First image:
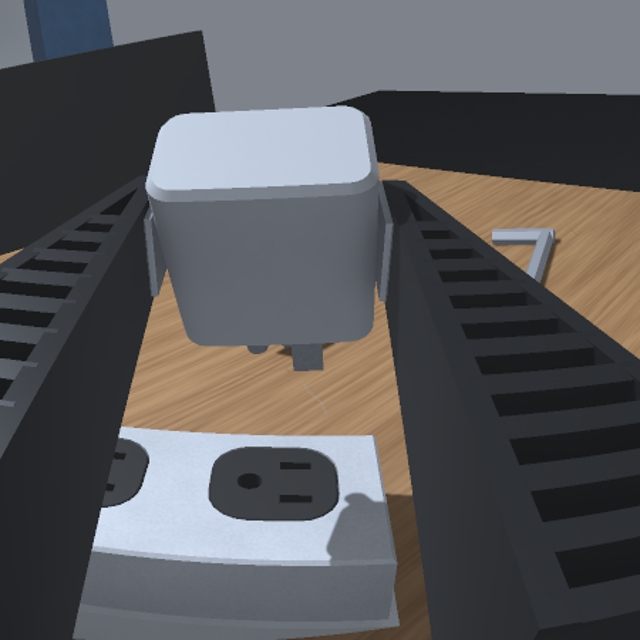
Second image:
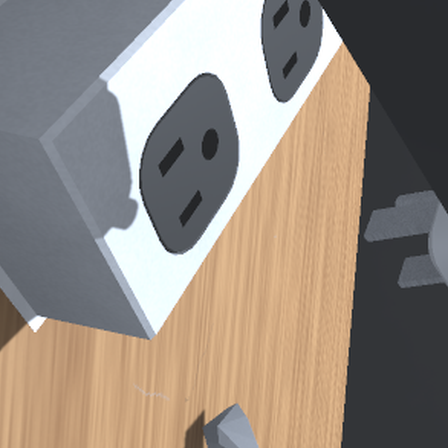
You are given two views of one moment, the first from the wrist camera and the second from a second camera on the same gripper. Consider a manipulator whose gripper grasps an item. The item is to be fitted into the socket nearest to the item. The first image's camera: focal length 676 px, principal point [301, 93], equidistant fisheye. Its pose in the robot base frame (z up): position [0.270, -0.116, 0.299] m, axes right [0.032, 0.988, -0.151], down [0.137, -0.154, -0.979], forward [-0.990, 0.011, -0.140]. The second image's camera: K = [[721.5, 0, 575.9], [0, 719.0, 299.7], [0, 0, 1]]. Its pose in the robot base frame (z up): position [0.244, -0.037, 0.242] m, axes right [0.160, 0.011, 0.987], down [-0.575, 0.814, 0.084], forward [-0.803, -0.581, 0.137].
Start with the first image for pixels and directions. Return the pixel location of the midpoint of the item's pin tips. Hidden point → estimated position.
[284, 346]
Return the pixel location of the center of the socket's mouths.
[274, 481]
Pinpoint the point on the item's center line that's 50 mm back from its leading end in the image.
[264, 174]
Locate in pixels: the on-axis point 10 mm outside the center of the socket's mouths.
[274, 450]
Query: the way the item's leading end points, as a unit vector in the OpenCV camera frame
[0.05, 0.83, 0.55]
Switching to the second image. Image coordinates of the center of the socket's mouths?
[195, 164]
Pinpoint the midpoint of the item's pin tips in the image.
[392, 230]
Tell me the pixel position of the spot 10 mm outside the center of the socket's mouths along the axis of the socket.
[249, 177]
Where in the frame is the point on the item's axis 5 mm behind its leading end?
[416, 226]
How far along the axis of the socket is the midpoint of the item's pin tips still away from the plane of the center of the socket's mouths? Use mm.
37 mm
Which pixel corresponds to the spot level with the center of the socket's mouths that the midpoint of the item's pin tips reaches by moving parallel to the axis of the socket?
[194, 186]
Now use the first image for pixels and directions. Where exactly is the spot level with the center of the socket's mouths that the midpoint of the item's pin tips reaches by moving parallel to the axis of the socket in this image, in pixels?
[283, 473]
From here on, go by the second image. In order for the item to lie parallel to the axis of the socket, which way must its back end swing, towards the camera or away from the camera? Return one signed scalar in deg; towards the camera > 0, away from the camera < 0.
-17
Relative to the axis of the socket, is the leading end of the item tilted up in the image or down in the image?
down
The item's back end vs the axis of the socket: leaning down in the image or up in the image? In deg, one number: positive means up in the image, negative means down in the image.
20
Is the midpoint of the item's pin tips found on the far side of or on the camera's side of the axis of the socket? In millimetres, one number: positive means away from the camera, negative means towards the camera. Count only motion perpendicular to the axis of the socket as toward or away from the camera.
1
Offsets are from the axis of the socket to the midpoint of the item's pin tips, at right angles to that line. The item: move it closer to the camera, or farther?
Closer
